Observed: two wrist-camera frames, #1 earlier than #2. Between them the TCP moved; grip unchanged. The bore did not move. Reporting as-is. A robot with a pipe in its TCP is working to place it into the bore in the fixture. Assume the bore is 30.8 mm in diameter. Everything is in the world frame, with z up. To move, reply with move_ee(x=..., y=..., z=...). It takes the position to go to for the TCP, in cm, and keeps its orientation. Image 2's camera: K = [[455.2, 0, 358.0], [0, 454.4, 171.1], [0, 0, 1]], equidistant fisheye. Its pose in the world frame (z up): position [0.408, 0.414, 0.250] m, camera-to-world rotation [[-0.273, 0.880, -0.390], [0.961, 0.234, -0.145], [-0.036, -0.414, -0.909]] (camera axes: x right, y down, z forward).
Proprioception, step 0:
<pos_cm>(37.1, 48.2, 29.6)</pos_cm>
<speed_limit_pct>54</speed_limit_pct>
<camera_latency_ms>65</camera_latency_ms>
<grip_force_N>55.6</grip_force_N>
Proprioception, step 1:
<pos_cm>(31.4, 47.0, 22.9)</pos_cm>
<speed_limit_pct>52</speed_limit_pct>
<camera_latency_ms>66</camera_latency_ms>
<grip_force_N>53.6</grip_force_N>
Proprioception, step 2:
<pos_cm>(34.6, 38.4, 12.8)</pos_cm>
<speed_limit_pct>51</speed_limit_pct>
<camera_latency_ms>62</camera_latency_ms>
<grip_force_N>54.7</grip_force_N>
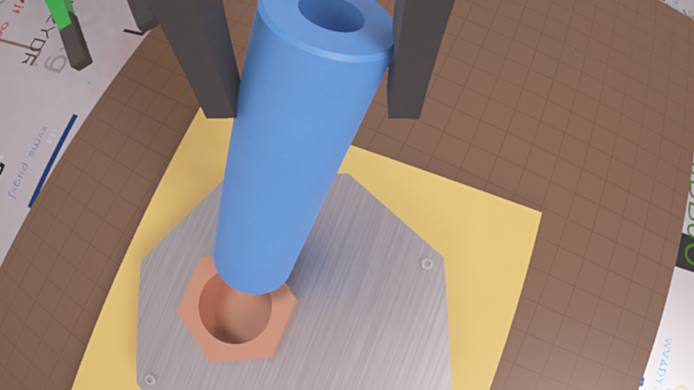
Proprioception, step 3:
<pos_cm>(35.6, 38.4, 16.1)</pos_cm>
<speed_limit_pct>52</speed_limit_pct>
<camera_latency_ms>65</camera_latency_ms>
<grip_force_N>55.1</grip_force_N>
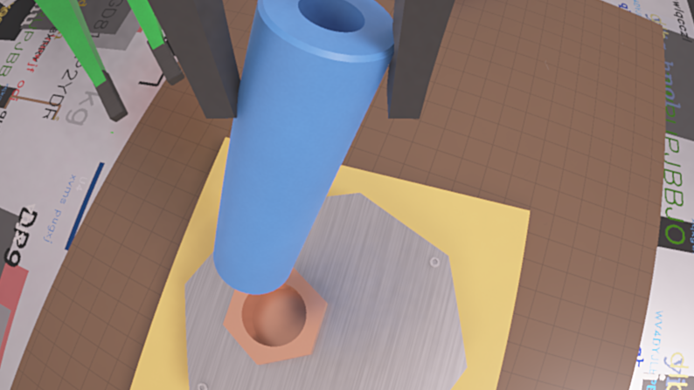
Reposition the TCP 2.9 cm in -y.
move_ee(x=35.6, y=35.5, z=16.1)
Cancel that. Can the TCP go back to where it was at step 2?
move_ee(x=34.6, y=38.4, z=12.8)
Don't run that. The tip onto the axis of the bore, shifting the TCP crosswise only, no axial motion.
move_ee(x=37.2, y=38.8, z=16.1)
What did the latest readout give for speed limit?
52%
